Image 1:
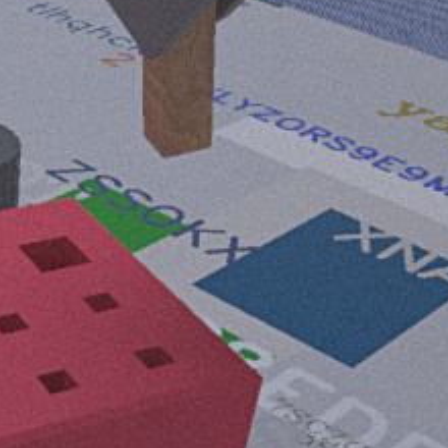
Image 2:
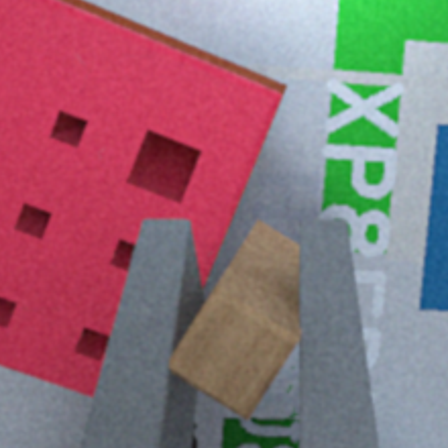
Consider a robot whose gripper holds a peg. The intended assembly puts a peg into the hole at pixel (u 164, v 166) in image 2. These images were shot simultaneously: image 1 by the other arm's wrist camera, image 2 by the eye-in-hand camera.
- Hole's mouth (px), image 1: (54, 253)
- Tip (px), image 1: (177, 144)
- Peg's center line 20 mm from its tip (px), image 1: (177, 55)
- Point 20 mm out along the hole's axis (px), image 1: (60, 173)
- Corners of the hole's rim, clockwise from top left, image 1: (16, 245), (66, 235), (92, 262), (42, 272)
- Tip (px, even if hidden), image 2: (267, 258)
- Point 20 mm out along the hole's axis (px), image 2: (153, 181)
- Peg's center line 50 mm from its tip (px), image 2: (238, 336)
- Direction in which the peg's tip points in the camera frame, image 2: [0.03, -0.04, 1.00]
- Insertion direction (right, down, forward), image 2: [-0.09, -0.13, 0.99]
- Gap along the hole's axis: 0.0249 m
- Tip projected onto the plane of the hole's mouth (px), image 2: (263, 228)
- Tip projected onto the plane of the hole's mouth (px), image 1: (161, 243)

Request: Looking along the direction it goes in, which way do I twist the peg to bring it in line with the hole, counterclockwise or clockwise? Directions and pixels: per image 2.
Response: Twist it 9.5° counterclockwise.

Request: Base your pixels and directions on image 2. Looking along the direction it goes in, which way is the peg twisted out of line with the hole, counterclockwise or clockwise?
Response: It's twisted 9.5° clockwise out of line.

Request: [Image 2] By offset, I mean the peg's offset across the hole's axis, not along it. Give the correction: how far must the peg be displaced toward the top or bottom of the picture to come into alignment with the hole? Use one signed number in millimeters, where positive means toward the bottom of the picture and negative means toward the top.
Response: -15.1 mm

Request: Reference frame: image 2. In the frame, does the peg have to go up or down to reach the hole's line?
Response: It has to go up in the frame.

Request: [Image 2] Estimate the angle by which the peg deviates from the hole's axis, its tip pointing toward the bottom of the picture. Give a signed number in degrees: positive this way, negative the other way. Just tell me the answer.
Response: +5.1

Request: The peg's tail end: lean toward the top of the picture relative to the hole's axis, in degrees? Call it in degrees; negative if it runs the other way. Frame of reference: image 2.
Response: +5.1

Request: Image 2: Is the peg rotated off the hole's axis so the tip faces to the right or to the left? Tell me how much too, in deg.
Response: Right, 6.8°

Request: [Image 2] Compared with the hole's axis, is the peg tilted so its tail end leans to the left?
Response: Yes

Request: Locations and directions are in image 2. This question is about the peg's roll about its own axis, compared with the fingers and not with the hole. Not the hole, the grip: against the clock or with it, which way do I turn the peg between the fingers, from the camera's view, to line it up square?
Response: against

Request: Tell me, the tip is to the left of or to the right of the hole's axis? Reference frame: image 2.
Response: Right

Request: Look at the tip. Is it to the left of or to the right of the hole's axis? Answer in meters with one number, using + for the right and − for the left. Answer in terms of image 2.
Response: +0.0226
